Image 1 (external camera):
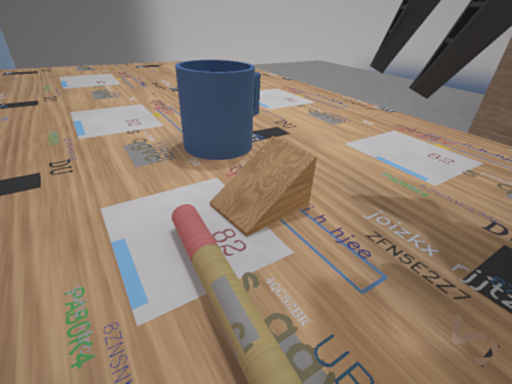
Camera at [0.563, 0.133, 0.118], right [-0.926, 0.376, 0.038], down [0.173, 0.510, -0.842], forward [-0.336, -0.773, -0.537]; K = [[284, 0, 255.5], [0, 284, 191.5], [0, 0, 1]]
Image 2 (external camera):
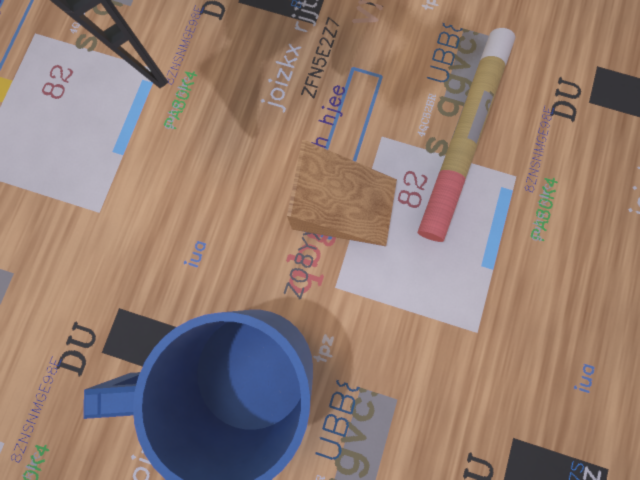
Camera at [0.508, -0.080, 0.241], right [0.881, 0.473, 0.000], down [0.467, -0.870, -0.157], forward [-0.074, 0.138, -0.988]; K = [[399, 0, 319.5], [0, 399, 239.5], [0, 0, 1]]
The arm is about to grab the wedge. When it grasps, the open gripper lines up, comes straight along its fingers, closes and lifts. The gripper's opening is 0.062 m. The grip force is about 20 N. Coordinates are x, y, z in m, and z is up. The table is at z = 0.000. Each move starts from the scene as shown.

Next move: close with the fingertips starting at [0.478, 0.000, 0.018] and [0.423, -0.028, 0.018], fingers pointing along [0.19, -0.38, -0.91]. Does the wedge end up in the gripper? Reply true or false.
false

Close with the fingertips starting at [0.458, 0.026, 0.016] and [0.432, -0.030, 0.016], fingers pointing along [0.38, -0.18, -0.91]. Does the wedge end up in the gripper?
No
